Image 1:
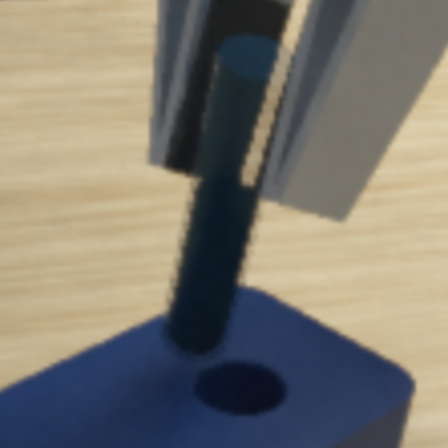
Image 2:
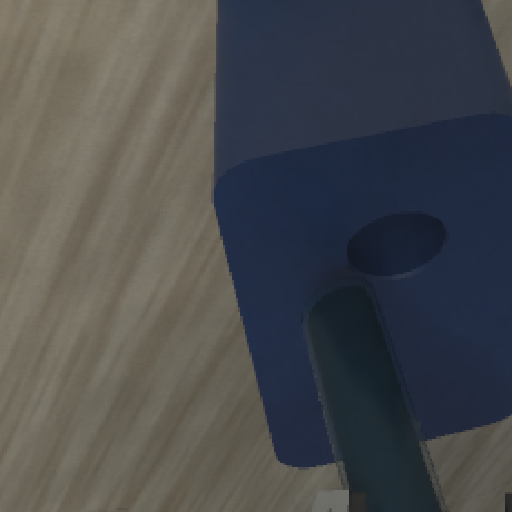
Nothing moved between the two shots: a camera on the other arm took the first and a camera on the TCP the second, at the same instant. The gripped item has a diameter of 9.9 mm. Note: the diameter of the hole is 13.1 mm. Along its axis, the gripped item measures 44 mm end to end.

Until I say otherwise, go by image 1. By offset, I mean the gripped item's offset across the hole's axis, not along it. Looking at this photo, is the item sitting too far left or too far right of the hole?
It's sitting too far left.
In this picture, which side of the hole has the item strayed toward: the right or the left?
It has strayed toward the left.
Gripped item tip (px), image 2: [336, 299]
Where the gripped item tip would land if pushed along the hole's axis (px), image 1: [190, 363]
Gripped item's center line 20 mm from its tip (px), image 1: [219, 226]
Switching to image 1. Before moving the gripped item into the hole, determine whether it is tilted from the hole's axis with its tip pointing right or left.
Left
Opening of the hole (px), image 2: [397, 247]
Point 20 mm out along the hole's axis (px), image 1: [254, 261]
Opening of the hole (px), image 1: [239, 386]
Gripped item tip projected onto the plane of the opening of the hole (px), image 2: [332, 267]
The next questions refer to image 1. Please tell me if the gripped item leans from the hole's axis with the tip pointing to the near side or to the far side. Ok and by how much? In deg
9 degrees to the far side
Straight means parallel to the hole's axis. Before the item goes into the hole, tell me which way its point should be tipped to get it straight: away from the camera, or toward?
Toward
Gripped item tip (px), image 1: [192, 340]
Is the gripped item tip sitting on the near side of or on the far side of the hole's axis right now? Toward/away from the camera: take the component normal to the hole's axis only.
Far side
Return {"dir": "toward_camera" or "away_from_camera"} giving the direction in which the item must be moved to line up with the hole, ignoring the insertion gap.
{"dir": "toward_camera"}
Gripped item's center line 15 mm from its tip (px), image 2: [375, 433]
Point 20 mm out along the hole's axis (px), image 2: [427, 425]
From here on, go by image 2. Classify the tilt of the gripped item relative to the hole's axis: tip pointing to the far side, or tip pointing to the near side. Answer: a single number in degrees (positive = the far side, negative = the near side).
-2
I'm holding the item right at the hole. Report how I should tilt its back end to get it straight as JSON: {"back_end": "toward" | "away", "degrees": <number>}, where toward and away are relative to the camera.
{"back_end": "toward", "degrees": 2}
